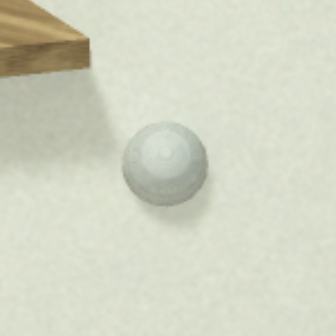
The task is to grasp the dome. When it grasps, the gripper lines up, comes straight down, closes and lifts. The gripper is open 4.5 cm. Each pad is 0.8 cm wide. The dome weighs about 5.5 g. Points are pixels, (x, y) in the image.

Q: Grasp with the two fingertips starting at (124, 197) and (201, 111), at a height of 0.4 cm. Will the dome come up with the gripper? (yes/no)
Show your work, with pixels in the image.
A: Way in: clear.
The fingers overlap it by 1.3 cm from their tips.
Width at the pads: 3.1 cm
Once gripped, the pads press on it about 15° from head-on.
Weight: about 5.5 g
Center of mass: (165, 160), 0.3 cm horizontally from the middle of where it's gripped
The pads can hold that.
Answer: yes
